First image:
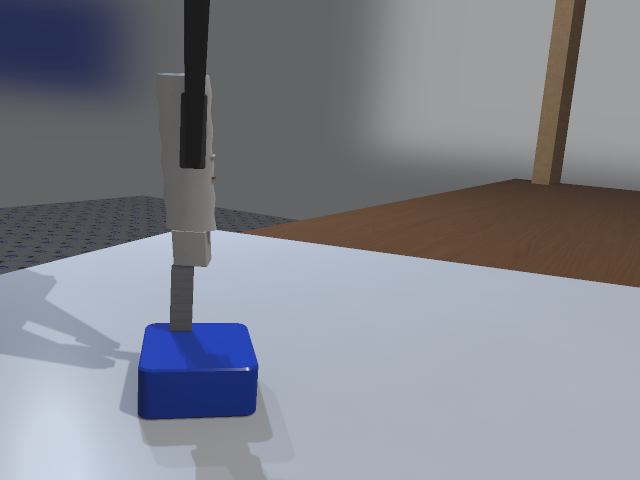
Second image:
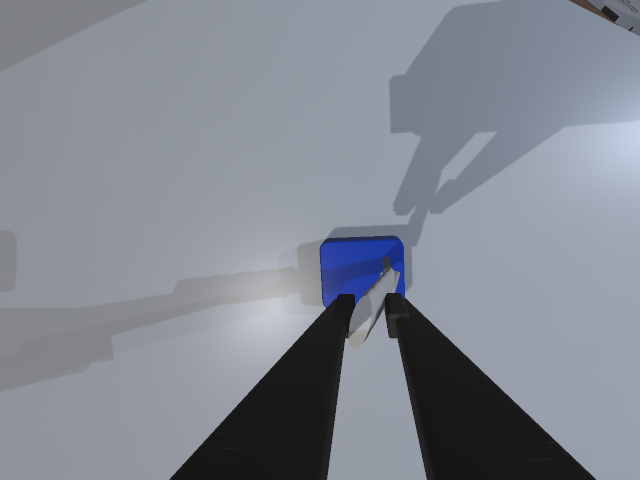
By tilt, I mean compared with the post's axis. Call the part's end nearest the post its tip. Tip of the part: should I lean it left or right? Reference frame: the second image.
Left.
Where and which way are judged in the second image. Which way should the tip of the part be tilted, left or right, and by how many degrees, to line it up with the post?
Left, 11 degrees
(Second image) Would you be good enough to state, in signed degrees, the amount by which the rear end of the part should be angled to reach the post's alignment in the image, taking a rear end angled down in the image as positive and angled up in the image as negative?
+4°
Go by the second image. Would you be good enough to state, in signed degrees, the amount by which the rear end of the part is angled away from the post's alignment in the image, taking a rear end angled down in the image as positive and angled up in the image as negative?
-4°
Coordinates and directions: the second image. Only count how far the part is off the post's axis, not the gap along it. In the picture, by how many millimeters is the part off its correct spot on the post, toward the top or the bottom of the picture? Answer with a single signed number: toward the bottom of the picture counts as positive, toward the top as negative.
+3.4 mm
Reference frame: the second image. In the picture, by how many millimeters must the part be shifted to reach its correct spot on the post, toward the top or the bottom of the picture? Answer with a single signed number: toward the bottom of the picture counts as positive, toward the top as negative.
-3.4 mm
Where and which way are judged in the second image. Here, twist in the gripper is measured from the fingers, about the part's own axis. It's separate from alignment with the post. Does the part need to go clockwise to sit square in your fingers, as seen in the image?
No
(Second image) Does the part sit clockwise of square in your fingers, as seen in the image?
Yes
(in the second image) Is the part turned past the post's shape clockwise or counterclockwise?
clockwise
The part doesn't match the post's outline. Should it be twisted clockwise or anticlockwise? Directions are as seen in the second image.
anticlockwise
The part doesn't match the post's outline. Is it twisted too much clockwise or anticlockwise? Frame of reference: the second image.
clockwise
